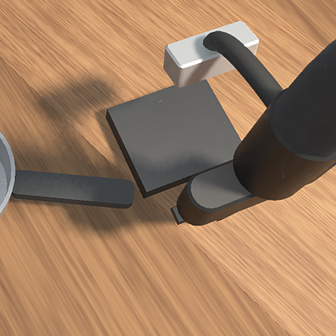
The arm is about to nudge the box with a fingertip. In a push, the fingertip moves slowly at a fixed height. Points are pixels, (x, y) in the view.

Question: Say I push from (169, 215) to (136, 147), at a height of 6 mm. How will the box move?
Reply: It slides, and turns clockwise by about 30° (seen from above).
